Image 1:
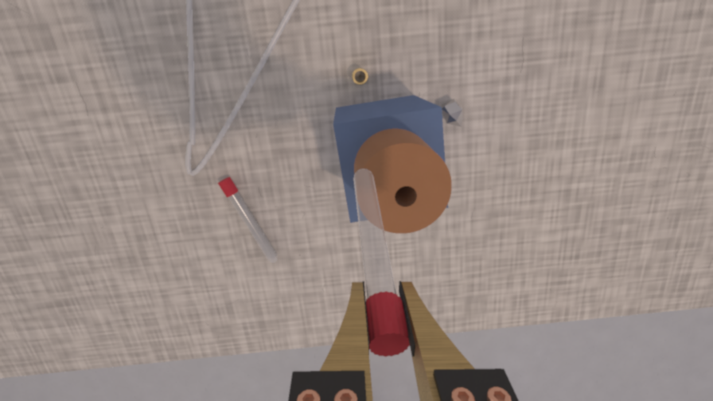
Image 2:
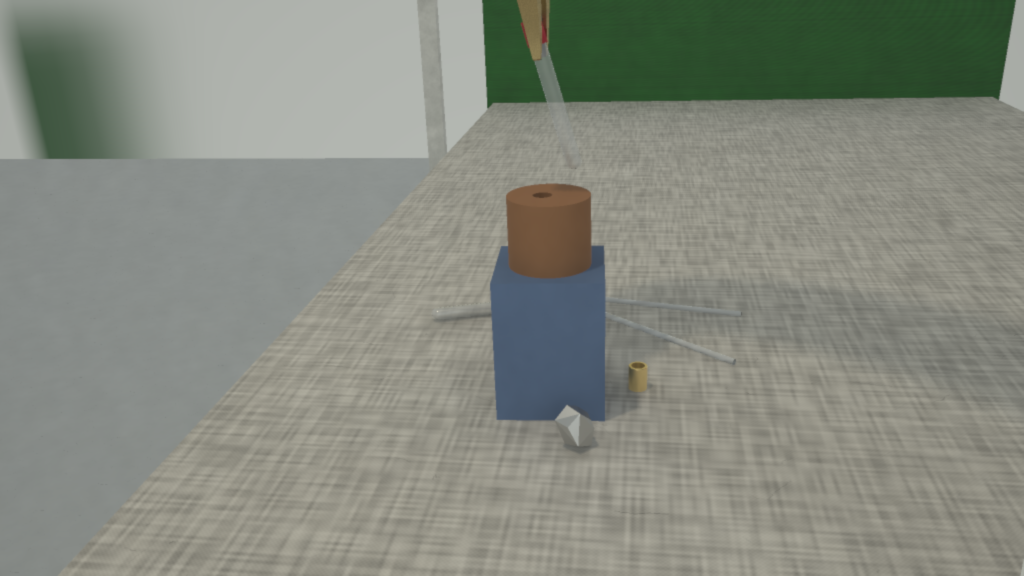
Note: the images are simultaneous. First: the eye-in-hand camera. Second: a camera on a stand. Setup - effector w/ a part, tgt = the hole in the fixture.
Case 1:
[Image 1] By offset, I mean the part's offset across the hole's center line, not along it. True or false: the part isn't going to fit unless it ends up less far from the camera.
False
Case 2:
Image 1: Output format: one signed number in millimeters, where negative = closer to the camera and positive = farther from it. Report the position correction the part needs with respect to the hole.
24
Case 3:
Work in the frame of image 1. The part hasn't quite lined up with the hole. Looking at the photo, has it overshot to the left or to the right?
It has overshot to the left.
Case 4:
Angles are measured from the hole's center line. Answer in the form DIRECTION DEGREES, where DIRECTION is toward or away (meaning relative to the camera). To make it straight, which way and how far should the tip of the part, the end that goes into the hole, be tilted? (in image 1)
away 16
